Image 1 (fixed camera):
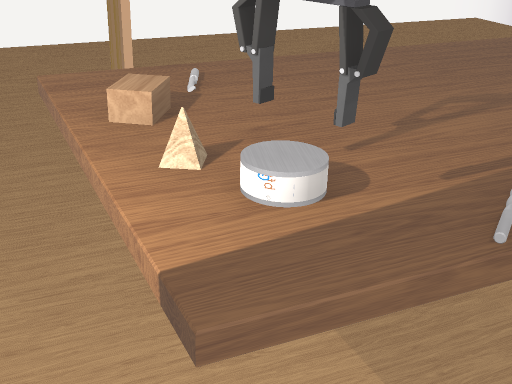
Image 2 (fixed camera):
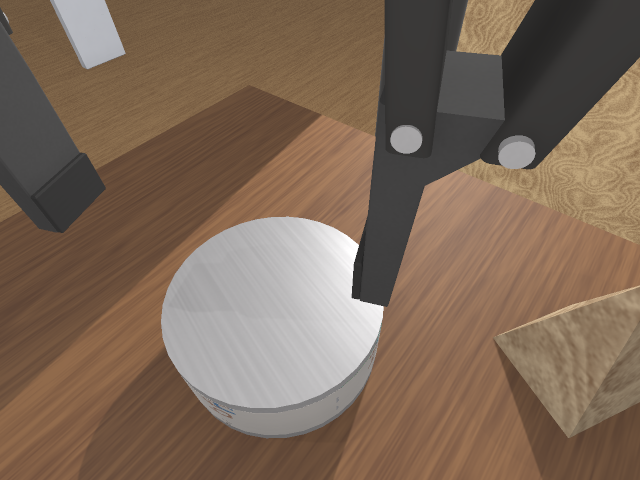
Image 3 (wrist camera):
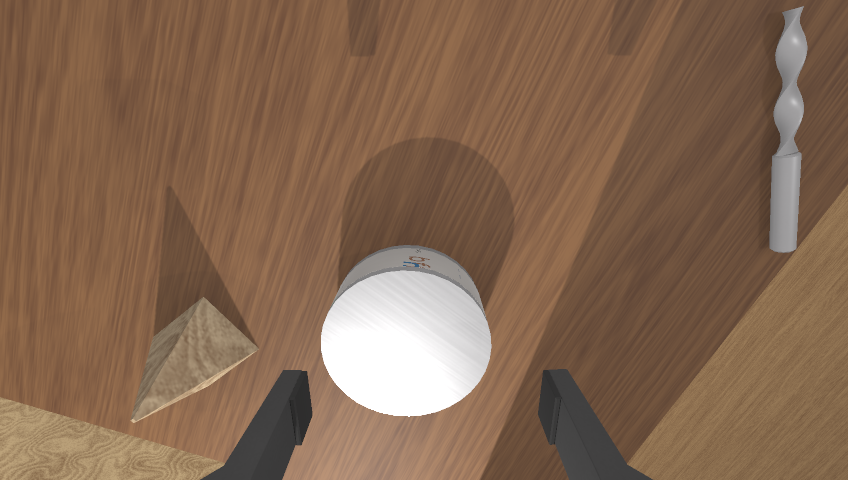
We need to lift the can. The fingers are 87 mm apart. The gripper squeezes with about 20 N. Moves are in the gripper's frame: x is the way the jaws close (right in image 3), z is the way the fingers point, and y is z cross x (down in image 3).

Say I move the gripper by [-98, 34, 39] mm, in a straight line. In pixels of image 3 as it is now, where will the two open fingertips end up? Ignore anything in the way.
[145, 393] and [317, 392]

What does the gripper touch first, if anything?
The pyramid
